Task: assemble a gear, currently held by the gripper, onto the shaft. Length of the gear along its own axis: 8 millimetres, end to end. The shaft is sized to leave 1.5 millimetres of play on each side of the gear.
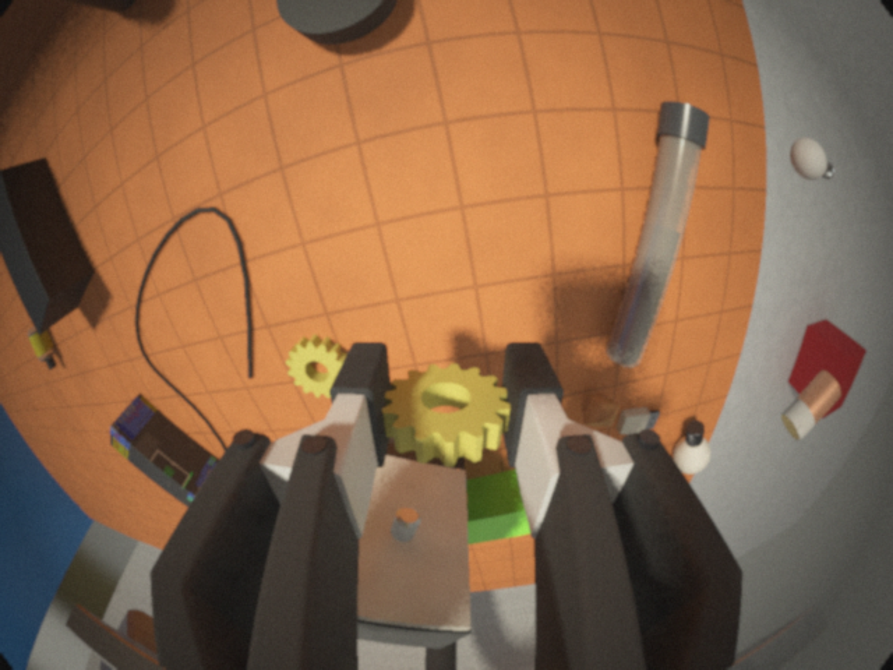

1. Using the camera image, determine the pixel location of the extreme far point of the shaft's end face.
(412, 508)

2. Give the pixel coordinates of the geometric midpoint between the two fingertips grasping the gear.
(446, 381)

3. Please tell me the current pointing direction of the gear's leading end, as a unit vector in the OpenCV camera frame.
[0.00, 0.89, 0.45]

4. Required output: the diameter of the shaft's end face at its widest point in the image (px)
18 px

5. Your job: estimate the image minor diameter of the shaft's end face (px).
15 px

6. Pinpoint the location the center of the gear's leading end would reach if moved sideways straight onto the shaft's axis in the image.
(448, 419)

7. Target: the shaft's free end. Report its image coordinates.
(409, 515)

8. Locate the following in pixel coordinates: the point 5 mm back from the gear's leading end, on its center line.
(445, 406)

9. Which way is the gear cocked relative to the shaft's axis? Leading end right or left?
right

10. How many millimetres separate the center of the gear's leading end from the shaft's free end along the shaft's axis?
54.8 mm
